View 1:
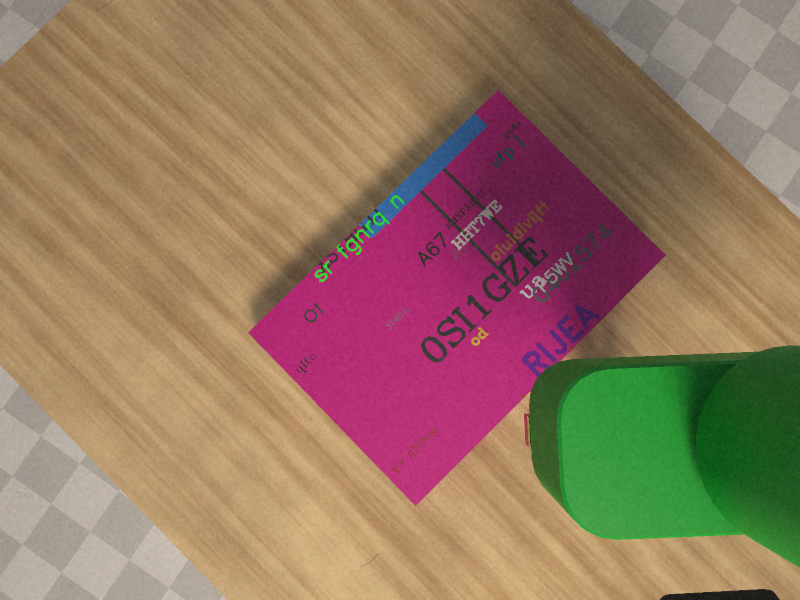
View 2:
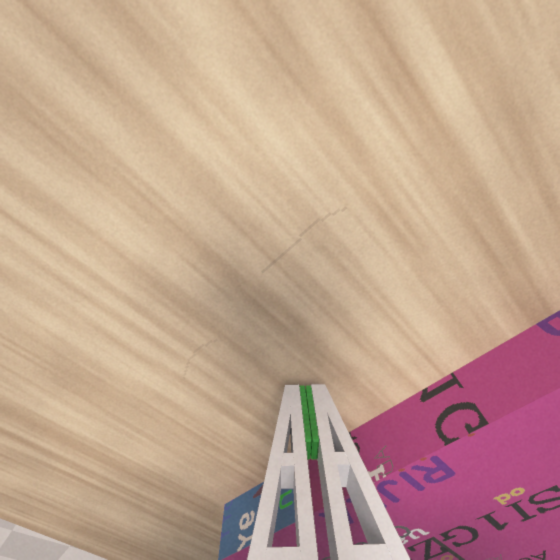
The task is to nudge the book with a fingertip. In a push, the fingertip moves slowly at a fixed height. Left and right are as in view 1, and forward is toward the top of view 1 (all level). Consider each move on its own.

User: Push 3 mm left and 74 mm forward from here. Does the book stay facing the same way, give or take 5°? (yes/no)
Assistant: no

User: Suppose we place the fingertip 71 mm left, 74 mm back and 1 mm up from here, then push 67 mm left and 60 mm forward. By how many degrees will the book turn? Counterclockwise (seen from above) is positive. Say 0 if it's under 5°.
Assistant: -25

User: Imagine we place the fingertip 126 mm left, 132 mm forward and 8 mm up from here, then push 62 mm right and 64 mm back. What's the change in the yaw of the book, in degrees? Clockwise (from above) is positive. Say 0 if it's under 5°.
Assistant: 24

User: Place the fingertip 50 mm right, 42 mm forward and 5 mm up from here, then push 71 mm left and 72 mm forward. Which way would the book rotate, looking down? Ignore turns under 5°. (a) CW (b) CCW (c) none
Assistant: b

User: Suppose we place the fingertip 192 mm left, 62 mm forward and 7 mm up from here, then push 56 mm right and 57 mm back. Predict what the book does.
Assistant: It slides, and turns counterclockwise by about 25° (seen from above).

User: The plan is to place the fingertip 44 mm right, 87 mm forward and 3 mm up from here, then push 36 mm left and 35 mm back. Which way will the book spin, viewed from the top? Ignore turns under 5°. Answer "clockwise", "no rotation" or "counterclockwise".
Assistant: clockwise

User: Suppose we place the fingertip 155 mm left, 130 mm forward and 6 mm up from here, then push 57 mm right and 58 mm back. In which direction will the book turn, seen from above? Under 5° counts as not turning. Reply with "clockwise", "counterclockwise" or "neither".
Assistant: neither

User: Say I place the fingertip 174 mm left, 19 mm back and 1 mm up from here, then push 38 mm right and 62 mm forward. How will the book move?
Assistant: It slides, and turns clockwise by about 15° (seen from above).

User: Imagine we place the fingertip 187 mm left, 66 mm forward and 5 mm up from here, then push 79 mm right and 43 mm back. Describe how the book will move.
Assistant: It slides, and turns counterclockwise by about 25° (seen from above).

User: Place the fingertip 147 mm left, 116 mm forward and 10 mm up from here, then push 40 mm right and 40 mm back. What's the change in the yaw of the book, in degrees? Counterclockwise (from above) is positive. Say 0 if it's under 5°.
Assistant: 0
